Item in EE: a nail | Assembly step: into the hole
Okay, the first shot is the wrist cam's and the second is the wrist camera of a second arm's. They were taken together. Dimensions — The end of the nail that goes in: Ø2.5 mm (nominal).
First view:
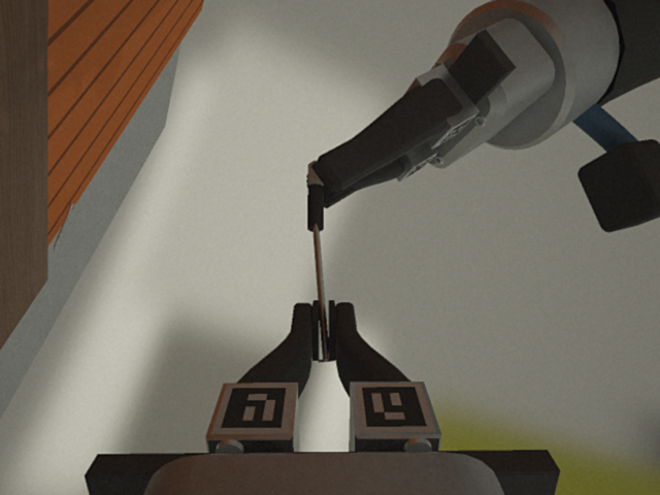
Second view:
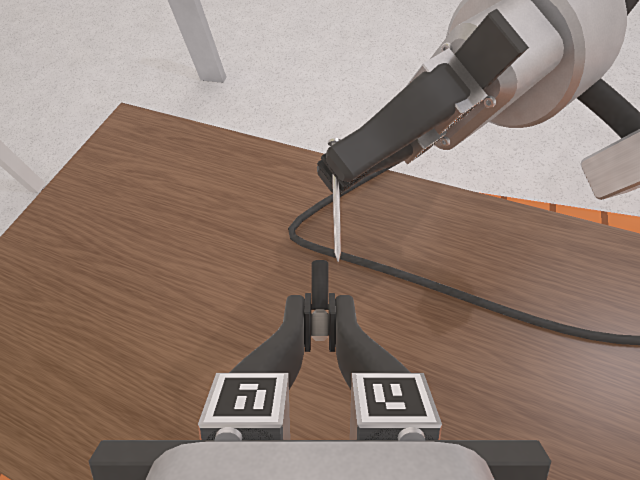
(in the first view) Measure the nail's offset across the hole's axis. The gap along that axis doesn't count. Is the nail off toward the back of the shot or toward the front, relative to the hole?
Toward the front
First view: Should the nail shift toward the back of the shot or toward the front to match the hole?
Toward the back
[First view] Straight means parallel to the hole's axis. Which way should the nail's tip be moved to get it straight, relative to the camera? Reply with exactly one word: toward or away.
away
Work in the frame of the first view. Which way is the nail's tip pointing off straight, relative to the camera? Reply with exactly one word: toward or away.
toward
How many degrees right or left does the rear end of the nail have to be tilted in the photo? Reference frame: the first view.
4.5° left.
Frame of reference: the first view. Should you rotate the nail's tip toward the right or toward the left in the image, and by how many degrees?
Toward the right, 4.5°
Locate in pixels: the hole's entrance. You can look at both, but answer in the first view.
(315,229)
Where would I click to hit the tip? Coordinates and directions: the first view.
(315,223)
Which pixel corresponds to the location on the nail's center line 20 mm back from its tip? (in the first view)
(319,277)
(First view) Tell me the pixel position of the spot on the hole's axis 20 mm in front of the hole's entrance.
(315,281)
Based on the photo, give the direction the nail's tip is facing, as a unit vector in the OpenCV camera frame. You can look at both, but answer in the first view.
[-0.08, -0.96, 0.27]
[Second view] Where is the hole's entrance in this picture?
(320,261)
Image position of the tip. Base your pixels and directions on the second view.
(338,262)
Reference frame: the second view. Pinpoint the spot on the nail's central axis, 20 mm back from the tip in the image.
(336,211)
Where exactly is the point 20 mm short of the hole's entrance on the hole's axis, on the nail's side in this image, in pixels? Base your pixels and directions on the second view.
(320,211)
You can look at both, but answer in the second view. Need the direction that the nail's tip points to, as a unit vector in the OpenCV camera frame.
[0.02, 0.98, -0.20]
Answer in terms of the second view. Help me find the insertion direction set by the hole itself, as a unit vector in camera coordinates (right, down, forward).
[0.00, 0.96, -0.28]
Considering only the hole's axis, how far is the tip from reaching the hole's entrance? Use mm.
0.2 mm
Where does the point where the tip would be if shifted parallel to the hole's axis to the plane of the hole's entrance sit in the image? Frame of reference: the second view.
(338,262)
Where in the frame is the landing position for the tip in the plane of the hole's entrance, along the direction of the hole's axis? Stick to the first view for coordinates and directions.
(315,222)
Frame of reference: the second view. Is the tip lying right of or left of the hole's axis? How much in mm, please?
6.8 mm right
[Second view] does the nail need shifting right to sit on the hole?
no
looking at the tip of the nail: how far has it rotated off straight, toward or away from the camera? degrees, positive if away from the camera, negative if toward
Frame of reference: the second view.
+4.9°
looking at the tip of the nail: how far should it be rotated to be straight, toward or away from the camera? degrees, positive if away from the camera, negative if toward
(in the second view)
-4.9°
